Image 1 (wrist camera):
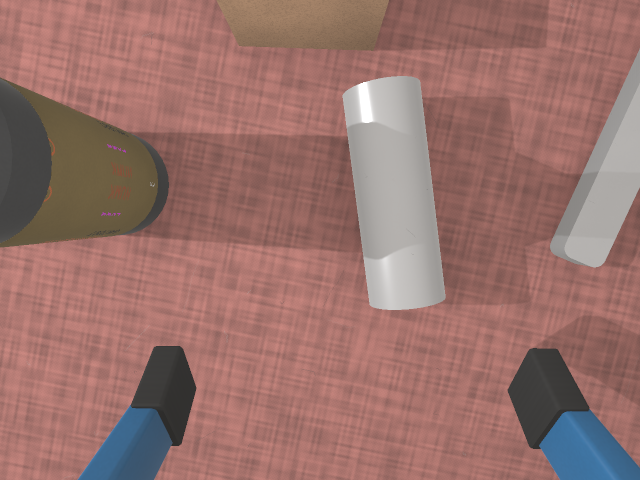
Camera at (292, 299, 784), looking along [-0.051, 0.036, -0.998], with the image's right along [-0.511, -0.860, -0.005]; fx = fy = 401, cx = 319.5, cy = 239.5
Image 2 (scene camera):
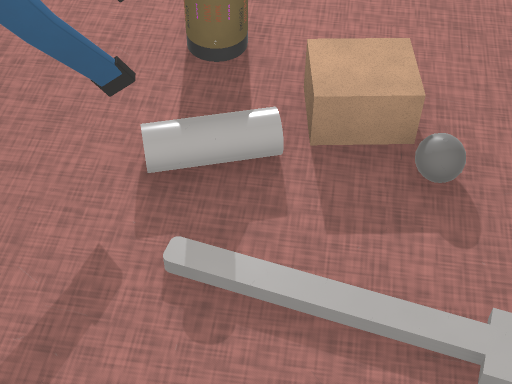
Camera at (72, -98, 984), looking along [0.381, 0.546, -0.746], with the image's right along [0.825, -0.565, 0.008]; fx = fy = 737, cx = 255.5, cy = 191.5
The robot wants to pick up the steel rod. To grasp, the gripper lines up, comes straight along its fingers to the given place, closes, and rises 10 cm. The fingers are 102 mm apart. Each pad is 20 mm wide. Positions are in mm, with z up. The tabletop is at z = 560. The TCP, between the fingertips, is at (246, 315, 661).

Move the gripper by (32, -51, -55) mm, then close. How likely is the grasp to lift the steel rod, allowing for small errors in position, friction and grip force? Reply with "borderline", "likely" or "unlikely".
unlikely

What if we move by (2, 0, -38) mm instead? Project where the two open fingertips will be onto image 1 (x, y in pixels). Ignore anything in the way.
(218, 328) and (469, 330)

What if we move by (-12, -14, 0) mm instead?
(248, 377) and (574, 379)

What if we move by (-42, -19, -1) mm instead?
(310, 448) and (630, 451)

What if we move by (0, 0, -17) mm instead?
(205, 350) and (493, 352)

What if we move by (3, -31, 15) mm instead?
(261, 323) and (635, 325)

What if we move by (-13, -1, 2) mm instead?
(213, 405) and (543, 407)
